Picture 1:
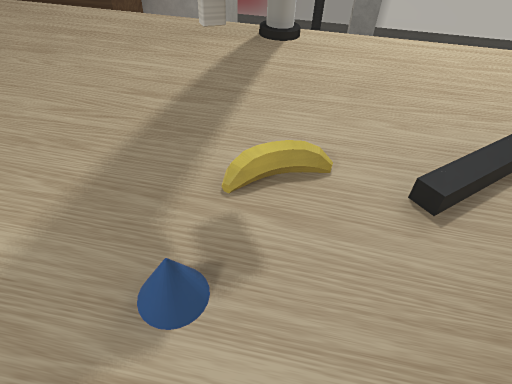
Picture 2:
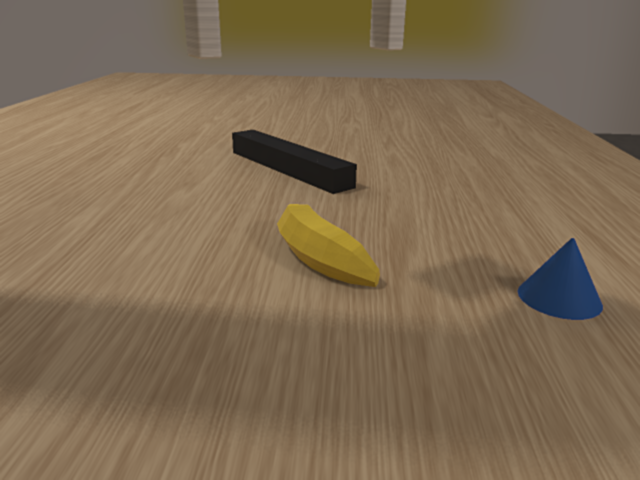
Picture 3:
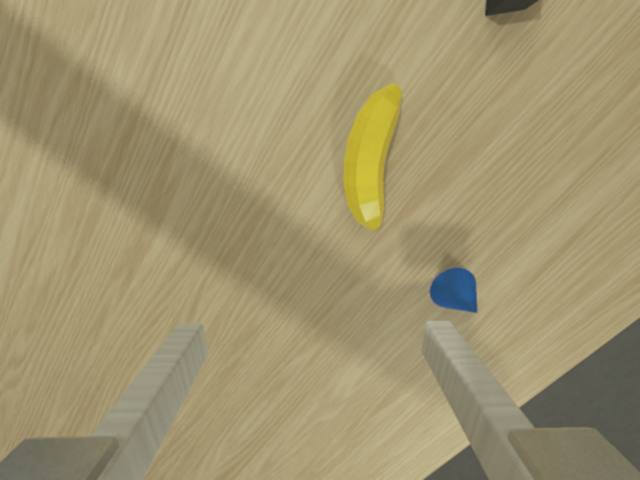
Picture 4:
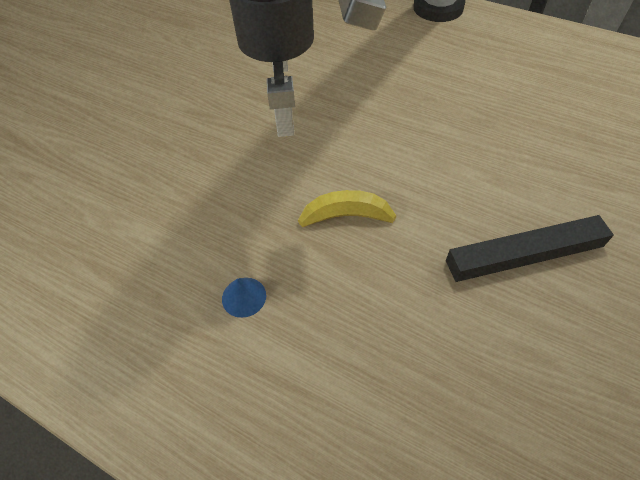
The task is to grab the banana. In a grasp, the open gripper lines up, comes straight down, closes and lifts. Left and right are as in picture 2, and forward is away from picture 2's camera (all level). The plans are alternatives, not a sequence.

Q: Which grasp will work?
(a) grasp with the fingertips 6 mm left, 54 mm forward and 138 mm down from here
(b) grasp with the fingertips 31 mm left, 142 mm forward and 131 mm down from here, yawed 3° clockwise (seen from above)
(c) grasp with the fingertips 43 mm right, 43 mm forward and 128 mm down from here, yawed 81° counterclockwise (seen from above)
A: (a)

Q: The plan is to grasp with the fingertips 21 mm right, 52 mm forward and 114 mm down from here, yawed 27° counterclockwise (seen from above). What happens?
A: The fingers miss it, and close on air.

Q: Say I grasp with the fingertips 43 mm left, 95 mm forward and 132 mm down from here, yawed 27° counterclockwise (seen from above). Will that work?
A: No

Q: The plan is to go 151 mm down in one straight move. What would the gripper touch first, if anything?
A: The banana

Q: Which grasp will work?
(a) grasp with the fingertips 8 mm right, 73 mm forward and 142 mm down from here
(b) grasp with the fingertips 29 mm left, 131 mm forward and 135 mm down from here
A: (a)

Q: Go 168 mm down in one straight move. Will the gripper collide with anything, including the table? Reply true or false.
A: true

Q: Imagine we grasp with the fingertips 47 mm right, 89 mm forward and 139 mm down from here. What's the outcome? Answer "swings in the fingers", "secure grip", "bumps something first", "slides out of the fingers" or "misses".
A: bumps something first

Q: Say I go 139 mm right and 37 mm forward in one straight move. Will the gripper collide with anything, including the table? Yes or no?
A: No

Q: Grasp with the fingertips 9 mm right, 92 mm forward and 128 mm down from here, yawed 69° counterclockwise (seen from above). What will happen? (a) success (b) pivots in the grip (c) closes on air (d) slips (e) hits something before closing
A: e
